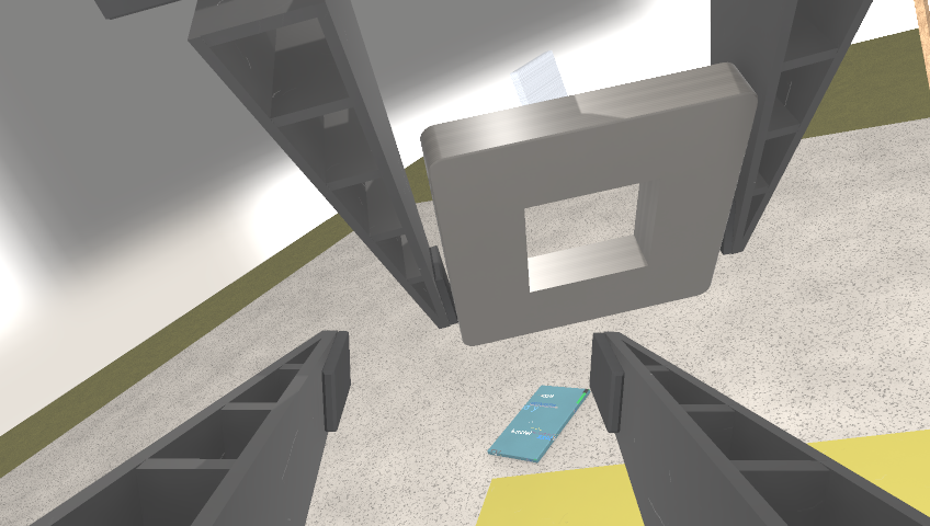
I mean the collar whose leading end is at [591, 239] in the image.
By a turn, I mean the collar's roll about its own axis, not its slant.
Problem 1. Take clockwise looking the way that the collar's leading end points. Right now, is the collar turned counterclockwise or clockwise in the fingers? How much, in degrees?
counterclockwise, 4 degrees
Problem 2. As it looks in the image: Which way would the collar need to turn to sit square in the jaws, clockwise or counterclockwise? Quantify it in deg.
counterclockwise, 4 degrees
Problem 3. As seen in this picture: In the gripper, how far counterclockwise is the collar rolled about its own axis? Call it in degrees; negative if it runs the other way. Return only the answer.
-4
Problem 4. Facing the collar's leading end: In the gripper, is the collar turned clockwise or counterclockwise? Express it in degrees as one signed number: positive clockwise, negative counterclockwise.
4
